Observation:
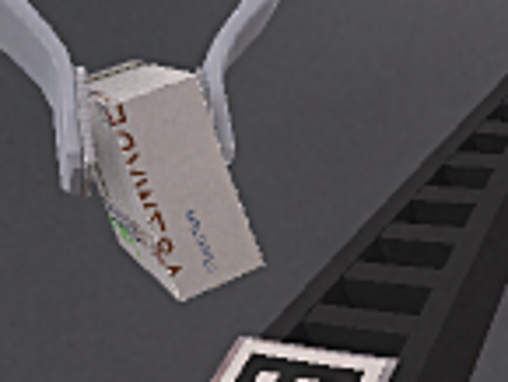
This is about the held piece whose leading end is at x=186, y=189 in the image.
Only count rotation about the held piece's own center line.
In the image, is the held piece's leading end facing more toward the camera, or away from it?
toward
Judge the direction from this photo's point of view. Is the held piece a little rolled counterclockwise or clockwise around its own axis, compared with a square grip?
counterclockwise
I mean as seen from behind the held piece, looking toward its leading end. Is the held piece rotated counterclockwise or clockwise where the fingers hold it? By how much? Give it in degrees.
17° clockwise
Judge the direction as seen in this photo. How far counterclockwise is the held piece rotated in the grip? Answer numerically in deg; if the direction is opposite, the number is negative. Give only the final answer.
17
